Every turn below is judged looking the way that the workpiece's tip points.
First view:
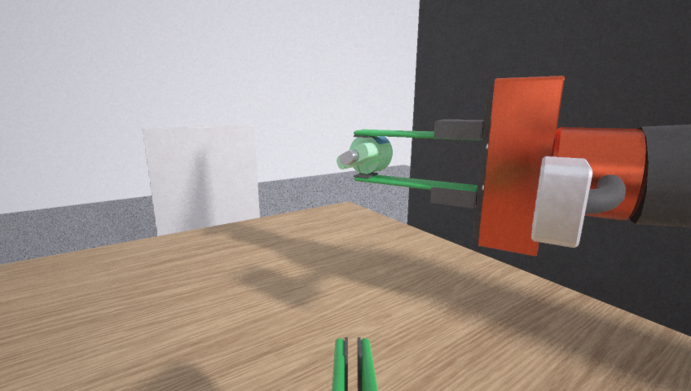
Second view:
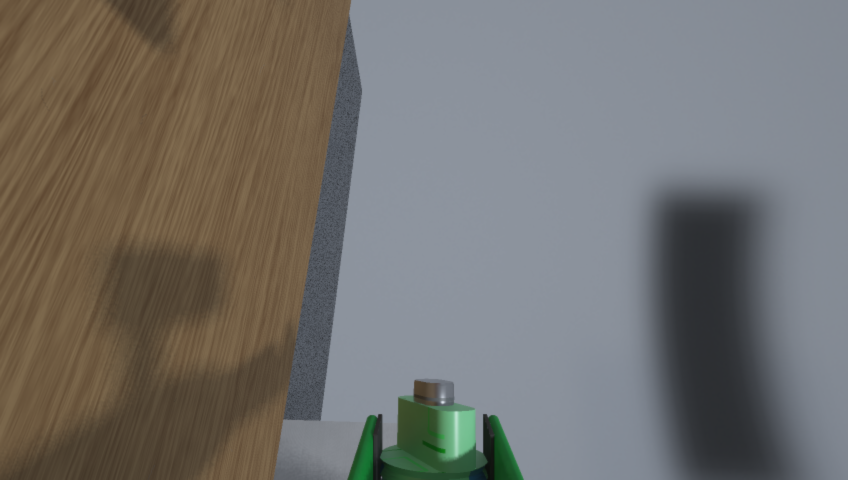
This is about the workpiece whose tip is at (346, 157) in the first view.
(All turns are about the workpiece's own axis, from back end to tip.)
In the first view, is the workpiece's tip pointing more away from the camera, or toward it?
Toward

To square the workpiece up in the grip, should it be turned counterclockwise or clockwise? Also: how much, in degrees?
Counterclockwise, 26°

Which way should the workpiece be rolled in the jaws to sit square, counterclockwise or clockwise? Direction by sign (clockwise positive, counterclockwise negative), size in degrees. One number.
-26
